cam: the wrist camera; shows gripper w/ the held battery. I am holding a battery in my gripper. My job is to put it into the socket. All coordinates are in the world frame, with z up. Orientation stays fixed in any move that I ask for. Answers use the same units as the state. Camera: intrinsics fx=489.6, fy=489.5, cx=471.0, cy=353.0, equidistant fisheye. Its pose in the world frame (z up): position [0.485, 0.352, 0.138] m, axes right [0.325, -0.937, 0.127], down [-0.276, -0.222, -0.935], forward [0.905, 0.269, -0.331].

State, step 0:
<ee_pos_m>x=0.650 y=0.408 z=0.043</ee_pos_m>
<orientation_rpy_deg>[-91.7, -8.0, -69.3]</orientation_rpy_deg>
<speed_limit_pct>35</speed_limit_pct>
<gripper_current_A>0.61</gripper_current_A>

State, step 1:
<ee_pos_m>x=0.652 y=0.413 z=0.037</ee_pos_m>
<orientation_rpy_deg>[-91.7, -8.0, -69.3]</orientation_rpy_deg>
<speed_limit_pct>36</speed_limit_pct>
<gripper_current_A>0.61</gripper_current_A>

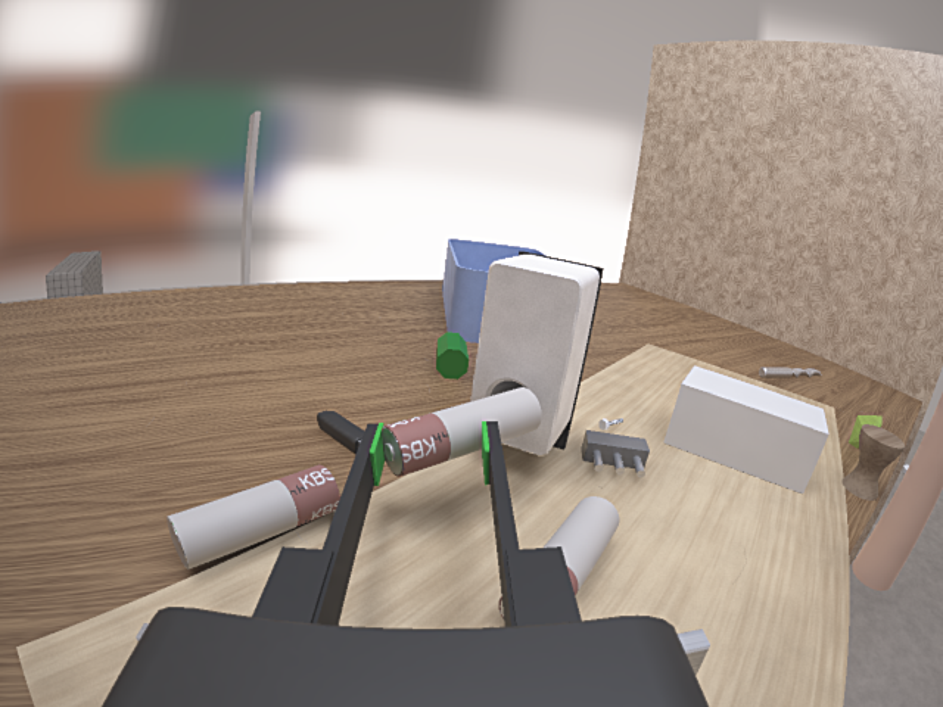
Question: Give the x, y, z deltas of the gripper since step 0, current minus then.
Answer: x=0.002 y=0.005 z=-0.006
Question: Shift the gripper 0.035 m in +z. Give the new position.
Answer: x=0.652 y=0.413 z=0.072
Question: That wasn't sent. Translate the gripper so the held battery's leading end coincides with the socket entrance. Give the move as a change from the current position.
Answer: x=0.008 y=0.010 z=-0.003
